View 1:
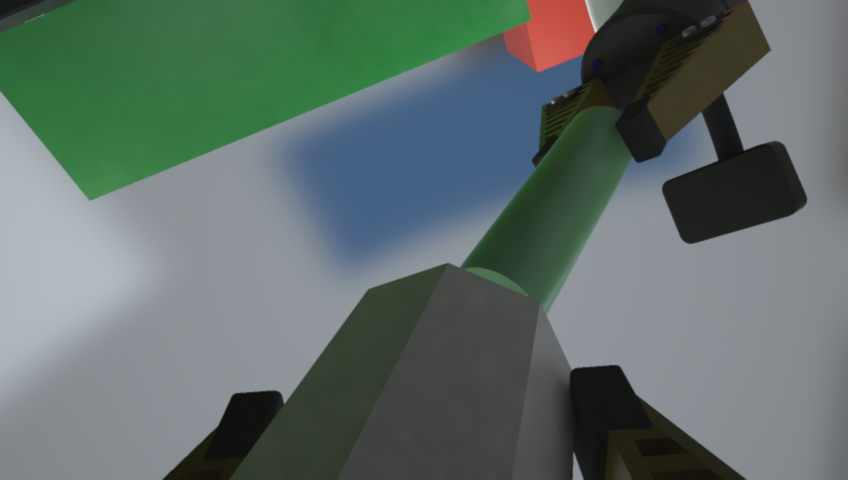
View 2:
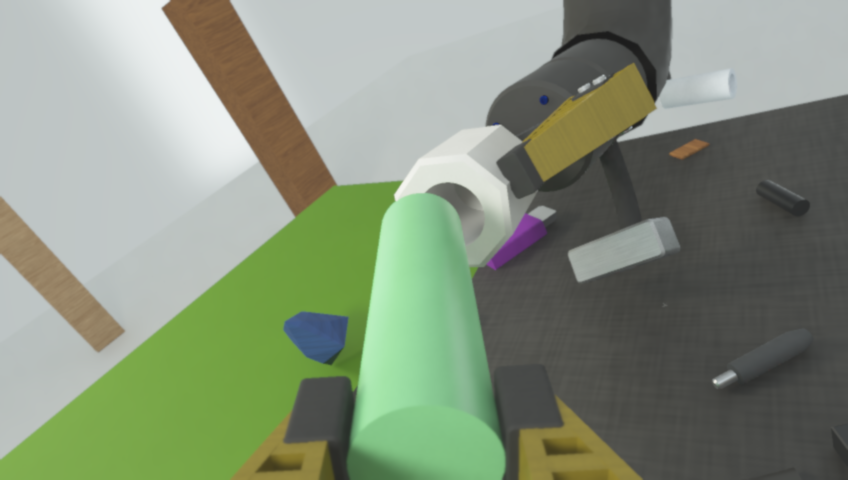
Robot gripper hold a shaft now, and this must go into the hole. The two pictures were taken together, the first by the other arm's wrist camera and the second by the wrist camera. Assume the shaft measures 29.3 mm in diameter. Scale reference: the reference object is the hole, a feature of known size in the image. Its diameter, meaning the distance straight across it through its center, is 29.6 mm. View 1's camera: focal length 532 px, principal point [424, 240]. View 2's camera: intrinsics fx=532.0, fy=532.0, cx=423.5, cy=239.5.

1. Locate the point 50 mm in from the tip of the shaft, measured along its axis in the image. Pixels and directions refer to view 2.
[423, 303]
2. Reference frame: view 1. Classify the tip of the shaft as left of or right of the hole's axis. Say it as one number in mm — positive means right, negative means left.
+4
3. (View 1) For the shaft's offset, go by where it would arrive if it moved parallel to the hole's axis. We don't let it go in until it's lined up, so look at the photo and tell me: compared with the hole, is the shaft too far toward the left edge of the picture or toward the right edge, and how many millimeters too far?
Toward the right edge, 4 mm
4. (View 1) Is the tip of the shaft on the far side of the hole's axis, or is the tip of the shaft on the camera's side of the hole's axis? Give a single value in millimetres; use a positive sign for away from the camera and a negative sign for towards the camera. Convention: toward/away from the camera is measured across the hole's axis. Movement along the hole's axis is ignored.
+4
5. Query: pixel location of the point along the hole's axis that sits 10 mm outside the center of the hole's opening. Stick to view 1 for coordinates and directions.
[466, 335]
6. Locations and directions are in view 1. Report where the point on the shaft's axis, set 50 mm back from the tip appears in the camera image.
[553, 212]
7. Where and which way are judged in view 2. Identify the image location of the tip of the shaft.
[421, 230]
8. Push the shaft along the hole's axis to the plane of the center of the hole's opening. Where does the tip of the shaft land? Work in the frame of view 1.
[470, 379]
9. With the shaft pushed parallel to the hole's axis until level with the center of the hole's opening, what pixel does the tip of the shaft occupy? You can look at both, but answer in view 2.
[449, 202]
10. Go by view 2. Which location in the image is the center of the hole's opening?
[450, 215]
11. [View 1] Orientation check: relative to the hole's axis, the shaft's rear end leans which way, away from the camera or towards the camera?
towards
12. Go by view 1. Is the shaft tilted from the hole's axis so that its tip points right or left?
left
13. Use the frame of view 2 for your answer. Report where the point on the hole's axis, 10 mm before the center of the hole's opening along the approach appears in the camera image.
[443, 224]
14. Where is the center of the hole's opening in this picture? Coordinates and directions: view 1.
[457, 359]
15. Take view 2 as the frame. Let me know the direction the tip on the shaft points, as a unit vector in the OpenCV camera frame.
[-0.01, -0.43, 0.90]
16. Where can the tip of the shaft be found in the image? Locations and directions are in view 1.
[492, 307]
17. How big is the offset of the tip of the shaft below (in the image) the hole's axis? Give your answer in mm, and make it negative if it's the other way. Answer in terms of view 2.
-6
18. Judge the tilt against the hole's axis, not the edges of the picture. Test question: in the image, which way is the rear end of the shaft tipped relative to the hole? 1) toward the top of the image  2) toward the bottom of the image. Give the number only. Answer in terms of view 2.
2
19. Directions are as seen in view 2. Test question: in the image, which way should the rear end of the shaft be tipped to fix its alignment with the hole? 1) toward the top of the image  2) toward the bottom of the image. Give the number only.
1
